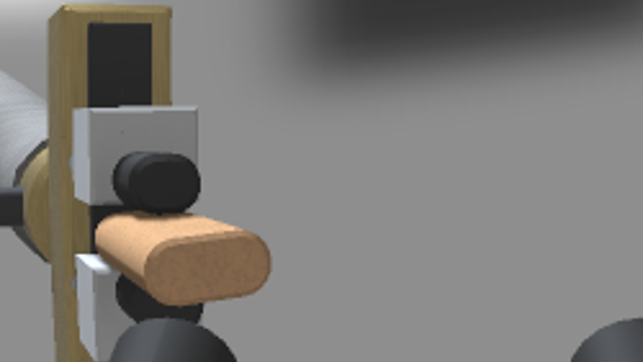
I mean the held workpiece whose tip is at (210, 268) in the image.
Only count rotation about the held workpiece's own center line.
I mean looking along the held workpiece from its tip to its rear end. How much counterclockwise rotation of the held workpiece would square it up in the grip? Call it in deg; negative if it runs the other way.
-4.6

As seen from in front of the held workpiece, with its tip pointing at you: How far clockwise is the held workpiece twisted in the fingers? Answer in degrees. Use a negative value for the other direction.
-4.6

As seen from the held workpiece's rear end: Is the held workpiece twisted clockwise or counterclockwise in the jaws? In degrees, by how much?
Clockwise, 4.6°

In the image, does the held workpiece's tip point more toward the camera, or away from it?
Toward
